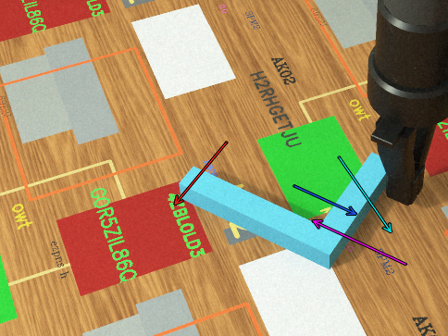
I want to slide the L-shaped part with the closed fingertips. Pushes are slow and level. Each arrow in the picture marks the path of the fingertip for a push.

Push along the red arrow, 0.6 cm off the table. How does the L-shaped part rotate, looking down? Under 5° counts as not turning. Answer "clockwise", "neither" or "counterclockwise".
counterclockwise
